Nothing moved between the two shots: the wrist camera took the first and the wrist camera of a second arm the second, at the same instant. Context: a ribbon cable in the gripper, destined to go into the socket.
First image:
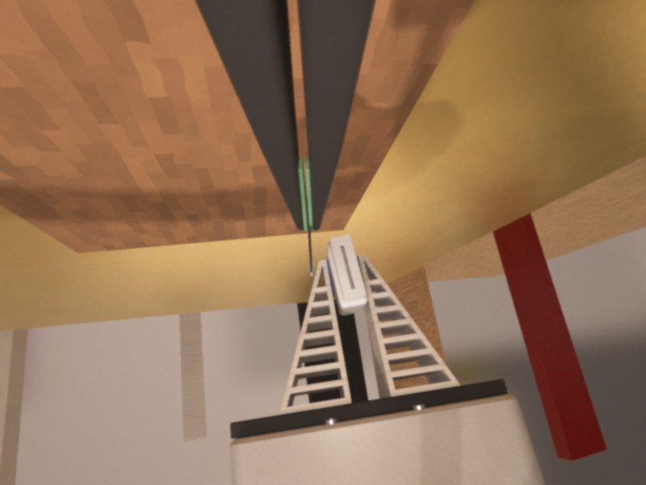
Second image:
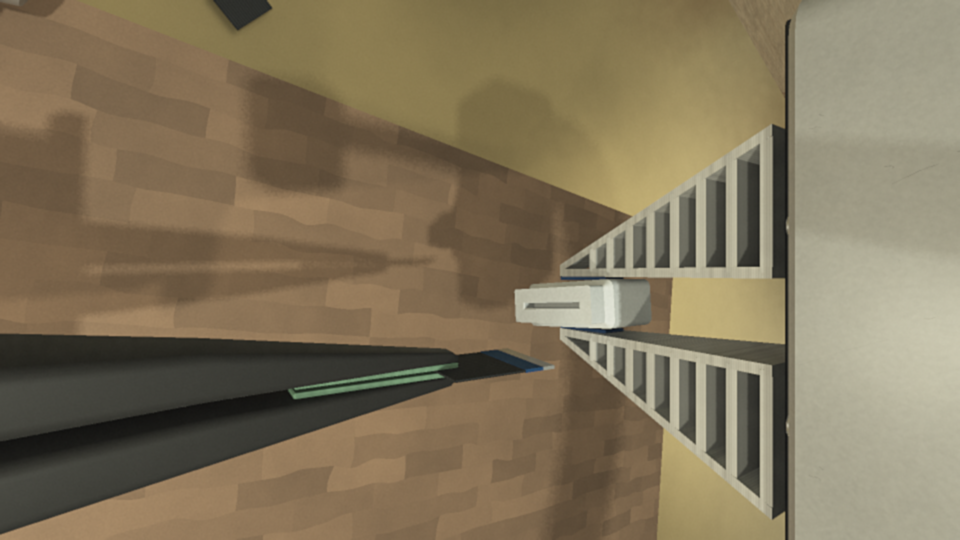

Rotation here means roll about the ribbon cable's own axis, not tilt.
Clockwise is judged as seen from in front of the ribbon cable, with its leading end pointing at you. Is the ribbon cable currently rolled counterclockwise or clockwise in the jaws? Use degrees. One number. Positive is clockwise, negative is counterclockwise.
+3.2

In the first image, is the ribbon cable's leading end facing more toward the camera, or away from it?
away

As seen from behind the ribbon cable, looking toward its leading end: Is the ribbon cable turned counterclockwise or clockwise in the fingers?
counterclockwise

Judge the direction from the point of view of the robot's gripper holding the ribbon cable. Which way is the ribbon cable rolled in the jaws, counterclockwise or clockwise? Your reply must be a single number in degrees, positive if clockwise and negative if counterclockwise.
-3.2
